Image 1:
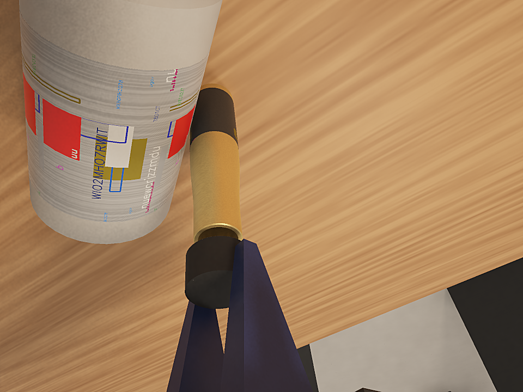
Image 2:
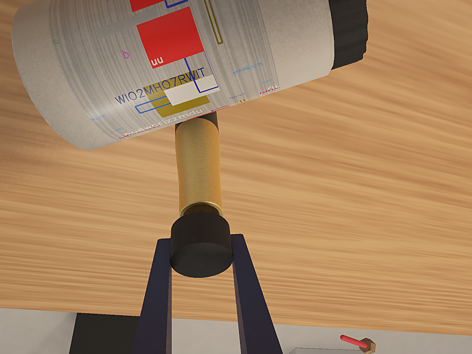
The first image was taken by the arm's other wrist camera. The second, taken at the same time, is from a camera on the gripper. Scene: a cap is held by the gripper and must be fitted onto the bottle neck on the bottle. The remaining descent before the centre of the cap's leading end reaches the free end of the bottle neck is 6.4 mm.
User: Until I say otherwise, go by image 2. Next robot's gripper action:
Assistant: Shift the cap 0.7 mm right. Then slide it straight on.

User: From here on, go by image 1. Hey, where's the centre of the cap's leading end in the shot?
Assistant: (218,256)

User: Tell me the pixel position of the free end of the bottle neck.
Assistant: (218,240)

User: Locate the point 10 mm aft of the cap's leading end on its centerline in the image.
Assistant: (219,280)

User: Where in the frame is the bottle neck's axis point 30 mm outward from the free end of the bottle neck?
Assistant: (221,316)

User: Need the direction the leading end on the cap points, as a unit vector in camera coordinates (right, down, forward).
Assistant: [-0.10, -0.70, 0.71]

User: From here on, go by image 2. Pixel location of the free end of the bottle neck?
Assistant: (201,216)

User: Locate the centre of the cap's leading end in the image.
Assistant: (200,230)

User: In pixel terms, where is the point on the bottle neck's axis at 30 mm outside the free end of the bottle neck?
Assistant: (205,285)

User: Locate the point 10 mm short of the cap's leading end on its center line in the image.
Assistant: (201,252)

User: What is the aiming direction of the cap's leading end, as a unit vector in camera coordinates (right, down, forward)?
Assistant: [-0.10, -0.70, 0.71]

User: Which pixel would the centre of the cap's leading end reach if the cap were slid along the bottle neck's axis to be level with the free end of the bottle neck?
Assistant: (199,217)

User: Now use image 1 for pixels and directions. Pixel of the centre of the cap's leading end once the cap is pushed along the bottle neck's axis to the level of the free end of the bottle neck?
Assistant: (217,241)
